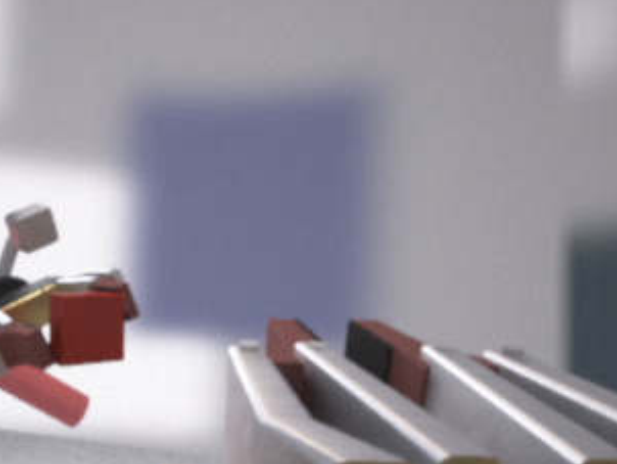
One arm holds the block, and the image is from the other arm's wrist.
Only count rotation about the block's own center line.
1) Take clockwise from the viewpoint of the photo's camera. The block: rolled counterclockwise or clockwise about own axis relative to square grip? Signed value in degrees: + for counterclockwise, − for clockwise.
-24
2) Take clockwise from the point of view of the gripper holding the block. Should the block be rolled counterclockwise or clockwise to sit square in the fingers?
clockwise
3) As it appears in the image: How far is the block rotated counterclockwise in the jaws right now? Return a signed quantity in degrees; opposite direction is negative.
-24
